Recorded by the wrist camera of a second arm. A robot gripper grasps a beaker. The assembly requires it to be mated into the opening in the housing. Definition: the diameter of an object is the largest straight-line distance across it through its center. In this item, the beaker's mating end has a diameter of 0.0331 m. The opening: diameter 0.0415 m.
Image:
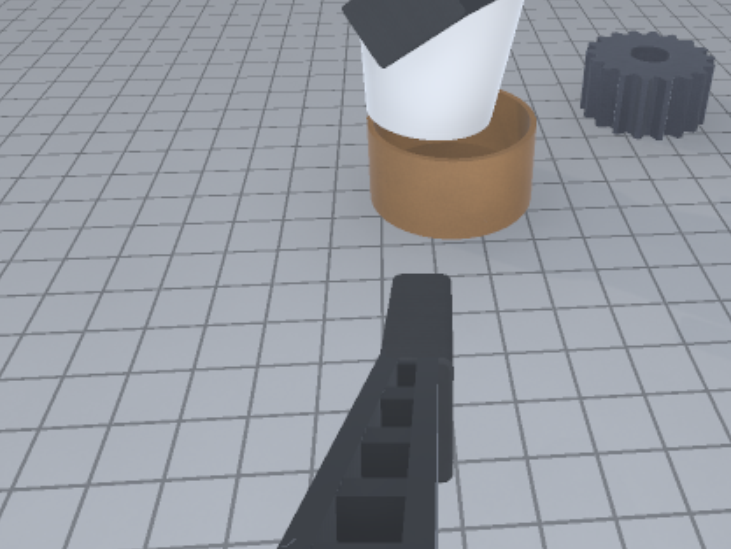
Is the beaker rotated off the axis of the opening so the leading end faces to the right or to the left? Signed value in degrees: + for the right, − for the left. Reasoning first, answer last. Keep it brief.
Leading end at [429, 109]
20 mm back along its center line: [435, 39]
If it were straight, that would be at [428, 39]
The difference has a component of 6.8 px to the right
At about 3.97 px/mm, that's 6.8 / 3.97 = 1.7 mm
Its rear end leans asin(1.7 / 20) = 5° that way, so its leading end points to the left
Final answer: -5
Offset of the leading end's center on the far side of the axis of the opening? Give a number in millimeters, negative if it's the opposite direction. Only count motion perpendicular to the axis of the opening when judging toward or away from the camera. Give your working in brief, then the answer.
Leading end at [429, 109], opening at [451, 117]
Gap along the axis ≈ 1.6 mm
Pushed straight in, it lands at [429, 115]
Its miss has a component of 2.8 px further from the camera
Scale that way ≈ 1.77 px/mm
Offset = 2.8 / 1.77 = 1.6 mm
Final answer: +1.6
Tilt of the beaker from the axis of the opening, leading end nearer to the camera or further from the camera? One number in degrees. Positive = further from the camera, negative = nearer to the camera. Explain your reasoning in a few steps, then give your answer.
If it were straight, the beaker would be seen about 63° from end-on
It's seen about 63° from end-on
Its rear end leans 63 - 63 = 0°
Final answer: 0
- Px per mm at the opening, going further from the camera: 1.8
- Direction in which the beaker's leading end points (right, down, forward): [-0.09, 0.87, 0.49]
